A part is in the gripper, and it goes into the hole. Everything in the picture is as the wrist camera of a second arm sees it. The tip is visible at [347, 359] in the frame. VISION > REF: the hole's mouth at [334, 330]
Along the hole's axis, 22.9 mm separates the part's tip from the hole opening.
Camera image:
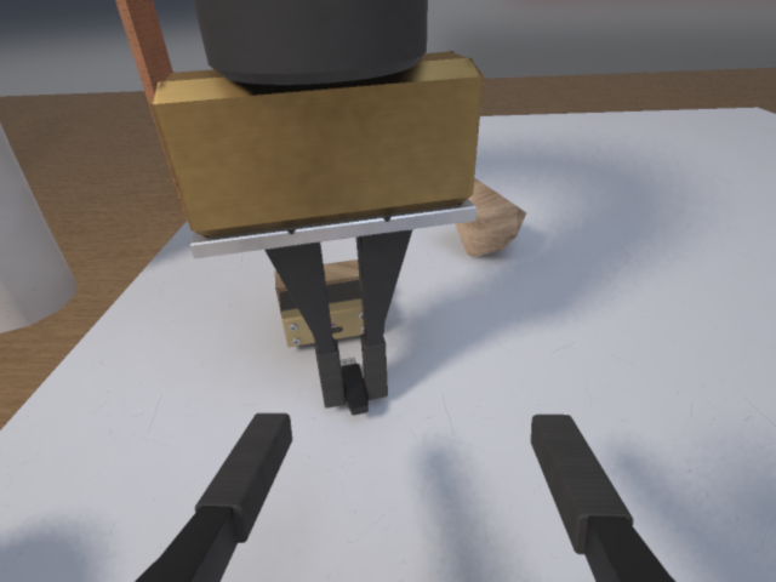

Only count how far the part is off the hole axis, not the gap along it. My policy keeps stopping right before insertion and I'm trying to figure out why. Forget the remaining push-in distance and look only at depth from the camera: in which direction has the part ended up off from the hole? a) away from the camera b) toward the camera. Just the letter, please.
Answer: a
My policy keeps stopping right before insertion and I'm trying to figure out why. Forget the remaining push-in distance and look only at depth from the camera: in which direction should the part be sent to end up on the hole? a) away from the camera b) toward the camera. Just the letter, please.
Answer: b
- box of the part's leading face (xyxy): [340, 357, 355, 362]
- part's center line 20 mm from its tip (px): [354, 386]
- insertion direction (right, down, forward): [-0.21, -0.55, 0.81]
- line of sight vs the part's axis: 43 degrees
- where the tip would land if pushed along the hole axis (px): [341, 332]
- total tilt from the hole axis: 1 degree
